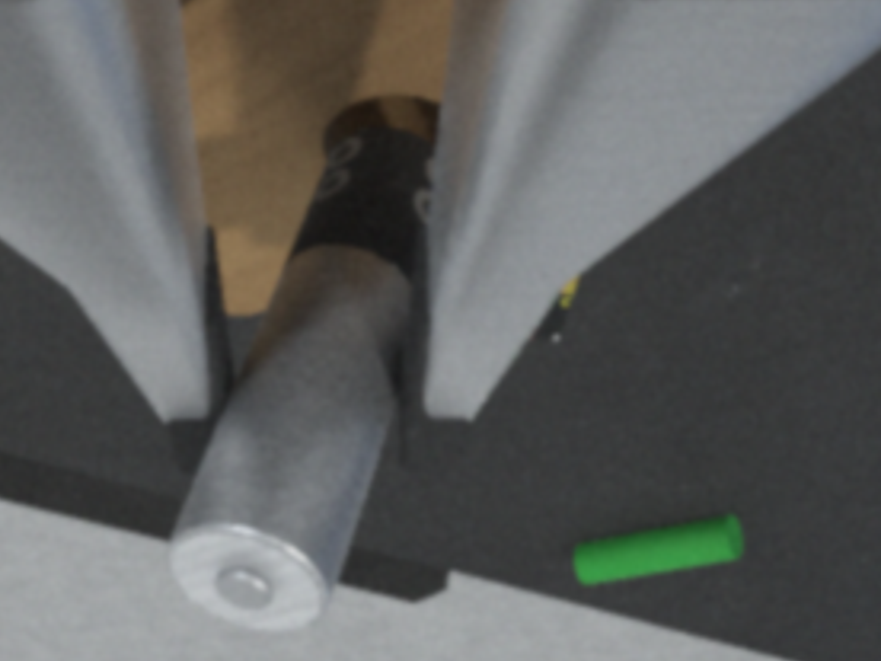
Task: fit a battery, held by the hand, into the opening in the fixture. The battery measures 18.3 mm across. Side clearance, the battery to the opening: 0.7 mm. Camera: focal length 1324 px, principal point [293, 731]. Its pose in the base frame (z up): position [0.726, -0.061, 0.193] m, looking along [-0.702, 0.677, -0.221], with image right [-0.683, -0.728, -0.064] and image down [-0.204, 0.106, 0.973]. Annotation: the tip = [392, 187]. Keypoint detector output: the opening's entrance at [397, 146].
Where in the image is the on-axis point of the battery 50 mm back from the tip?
[285, 478]

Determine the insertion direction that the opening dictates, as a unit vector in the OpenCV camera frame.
[0.06, -0.97, 0.22]

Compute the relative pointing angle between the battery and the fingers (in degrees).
74.2 degrees

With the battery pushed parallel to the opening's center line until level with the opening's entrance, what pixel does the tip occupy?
[394, 147]

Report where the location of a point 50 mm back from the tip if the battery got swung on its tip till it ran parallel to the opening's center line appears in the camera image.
[373, 551]

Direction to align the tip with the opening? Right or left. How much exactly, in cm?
Right, 0.03 cm

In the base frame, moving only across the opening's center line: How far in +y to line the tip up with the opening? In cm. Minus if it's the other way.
-0.04

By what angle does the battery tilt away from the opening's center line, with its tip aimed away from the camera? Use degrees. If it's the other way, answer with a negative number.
16.3

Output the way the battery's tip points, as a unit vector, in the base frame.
[-0.34, 0.02, -0.94]

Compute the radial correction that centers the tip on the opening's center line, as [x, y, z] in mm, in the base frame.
[0.0, -0.4, 0.0]

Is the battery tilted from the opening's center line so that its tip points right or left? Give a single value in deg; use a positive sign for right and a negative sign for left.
11.9

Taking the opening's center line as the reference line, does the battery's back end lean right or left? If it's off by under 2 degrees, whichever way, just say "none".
Left
